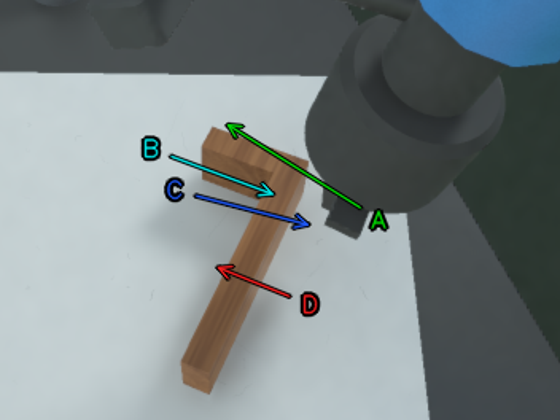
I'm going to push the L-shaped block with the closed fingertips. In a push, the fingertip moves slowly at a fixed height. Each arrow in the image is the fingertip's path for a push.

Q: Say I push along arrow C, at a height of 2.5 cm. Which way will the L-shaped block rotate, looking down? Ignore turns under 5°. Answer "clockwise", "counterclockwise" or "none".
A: clockwise
